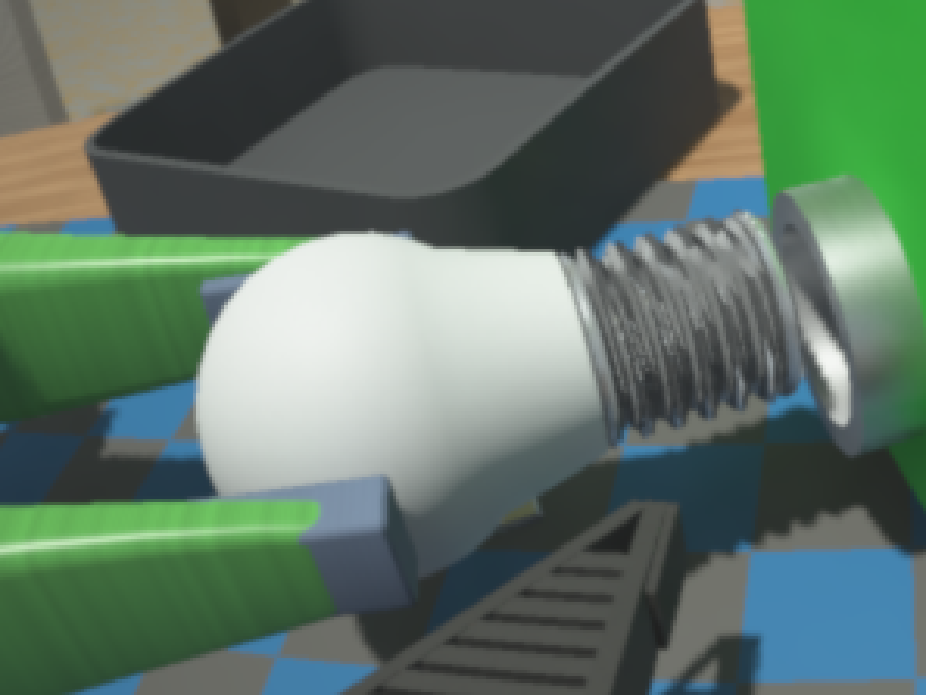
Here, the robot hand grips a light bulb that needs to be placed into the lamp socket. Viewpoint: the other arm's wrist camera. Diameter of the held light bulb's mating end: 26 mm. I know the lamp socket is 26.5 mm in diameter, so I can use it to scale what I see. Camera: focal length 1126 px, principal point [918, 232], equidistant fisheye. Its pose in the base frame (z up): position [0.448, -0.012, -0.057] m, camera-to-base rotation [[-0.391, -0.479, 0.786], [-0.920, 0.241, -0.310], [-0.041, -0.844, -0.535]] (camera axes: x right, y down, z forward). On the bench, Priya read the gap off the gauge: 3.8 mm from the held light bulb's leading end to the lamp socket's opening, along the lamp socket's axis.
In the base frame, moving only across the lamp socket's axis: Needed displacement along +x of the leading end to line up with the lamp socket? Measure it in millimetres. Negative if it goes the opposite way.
-7
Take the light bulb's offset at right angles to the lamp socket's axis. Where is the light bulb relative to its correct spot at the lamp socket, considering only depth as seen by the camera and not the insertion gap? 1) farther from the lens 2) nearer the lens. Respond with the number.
1
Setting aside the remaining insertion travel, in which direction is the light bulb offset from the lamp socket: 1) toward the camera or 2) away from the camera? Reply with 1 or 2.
2
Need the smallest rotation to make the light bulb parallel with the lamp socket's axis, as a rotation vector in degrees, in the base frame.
[-3, 0, -5]
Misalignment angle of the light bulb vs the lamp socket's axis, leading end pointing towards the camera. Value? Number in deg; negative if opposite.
-5.8
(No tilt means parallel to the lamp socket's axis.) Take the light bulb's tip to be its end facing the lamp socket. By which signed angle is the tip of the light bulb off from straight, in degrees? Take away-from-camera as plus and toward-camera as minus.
+5.8°
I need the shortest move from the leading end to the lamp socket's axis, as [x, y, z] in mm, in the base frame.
[-7.0, 0.0, -0.2]
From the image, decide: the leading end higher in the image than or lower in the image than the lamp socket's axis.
Higher
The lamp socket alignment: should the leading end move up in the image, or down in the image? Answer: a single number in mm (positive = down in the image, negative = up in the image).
4
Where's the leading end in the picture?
[768, 302]
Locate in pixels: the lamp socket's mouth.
[813, 325]
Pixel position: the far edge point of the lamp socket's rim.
[794, 328]
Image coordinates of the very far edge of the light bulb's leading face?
[747, 309]
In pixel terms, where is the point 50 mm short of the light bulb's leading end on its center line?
[394, 402]
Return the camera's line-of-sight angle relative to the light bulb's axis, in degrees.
74.4°
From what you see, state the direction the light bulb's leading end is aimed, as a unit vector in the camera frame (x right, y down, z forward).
[0.89, -0.23, 0.40]
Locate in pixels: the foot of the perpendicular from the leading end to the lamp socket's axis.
[784, 332]
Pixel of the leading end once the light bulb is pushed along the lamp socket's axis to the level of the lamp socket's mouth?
[796, 295]
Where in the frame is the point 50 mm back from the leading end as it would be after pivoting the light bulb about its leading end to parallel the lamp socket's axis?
[398, 400]
